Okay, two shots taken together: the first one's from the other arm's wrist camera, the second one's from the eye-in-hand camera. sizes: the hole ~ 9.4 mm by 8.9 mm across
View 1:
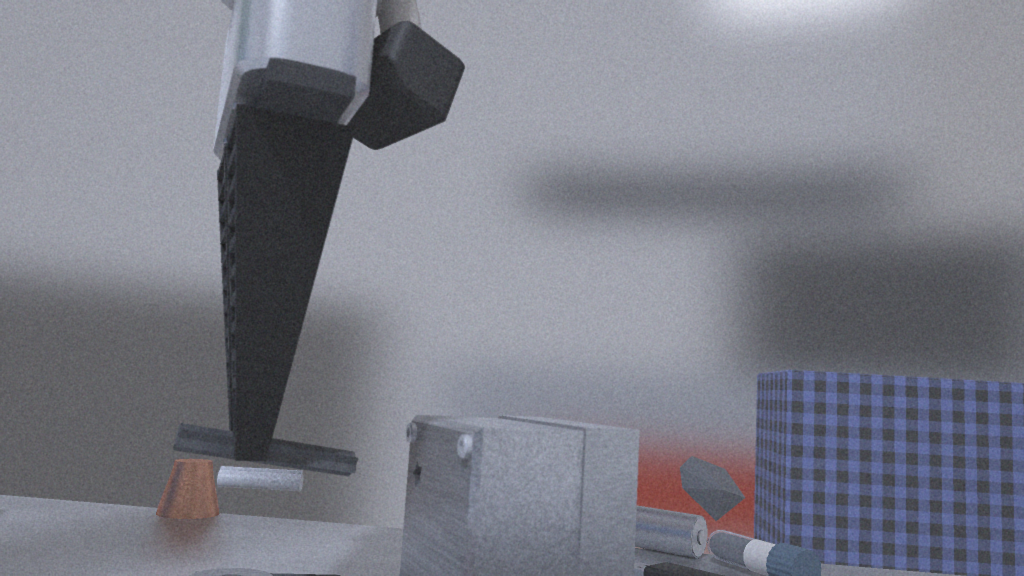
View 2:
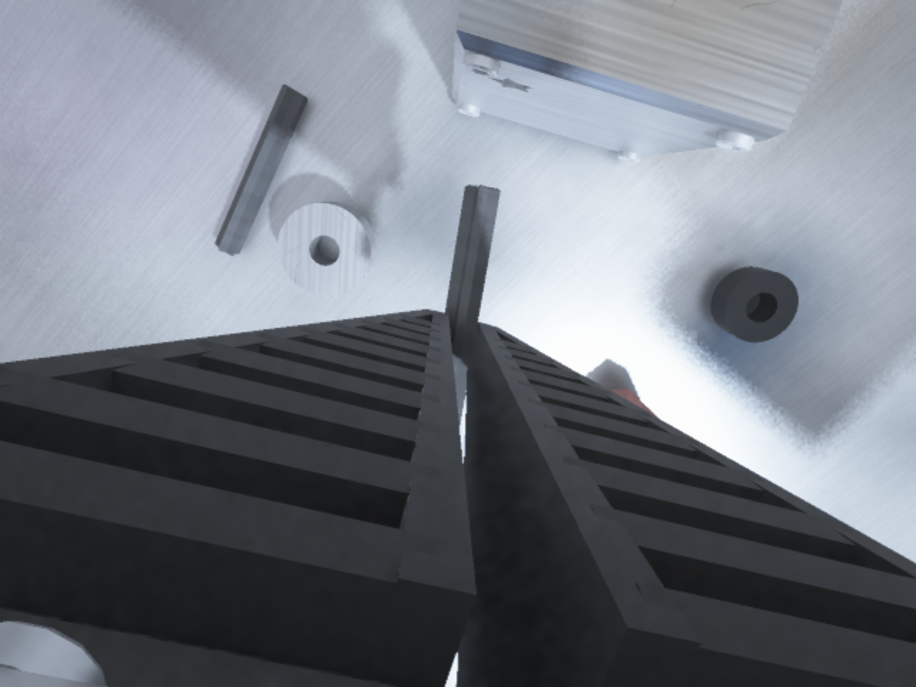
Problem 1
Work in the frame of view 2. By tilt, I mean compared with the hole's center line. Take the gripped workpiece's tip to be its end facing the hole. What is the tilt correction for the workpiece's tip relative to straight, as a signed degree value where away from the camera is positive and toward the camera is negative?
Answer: -8°
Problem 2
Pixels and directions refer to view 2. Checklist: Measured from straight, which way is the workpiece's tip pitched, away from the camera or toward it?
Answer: The tip is pitched 8° away from the camera.
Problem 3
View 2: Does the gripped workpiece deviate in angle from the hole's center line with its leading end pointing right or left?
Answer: Left
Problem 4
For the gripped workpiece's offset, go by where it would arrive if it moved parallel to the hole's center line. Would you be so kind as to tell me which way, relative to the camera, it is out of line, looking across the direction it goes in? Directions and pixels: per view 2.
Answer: Toward the camera
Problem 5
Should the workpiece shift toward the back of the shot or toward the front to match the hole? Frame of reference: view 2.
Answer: Toward the back
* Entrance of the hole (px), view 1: (417, 474)
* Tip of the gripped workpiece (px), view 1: (354, 464)
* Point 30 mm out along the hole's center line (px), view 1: (320, 473)
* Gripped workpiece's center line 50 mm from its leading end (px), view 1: (180, 437)
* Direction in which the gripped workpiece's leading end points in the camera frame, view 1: [0.85, 0.25, 0.46]
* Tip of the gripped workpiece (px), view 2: (484, 187)
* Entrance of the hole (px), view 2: (512, 84)
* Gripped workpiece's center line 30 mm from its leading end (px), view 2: (460, 331)
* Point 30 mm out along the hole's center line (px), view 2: (472, 234)
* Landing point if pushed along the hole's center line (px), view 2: (512, 81)
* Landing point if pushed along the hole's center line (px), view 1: (417, 465)
